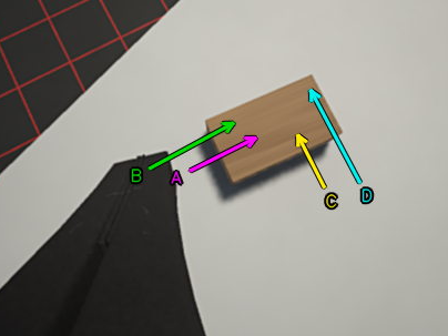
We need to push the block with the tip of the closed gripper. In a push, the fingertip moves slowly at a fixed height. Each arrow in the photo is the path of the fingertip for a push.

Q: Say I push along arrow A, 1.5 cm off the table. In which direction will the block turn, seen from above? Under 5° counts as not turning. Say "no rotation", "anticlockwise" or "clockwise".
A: no rotation

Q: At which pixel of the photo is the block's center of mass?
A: (270, 131)

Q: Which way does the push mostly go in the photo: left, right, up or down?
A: right

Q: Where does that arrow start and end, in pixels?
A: From (190, 170) to (255, 138)
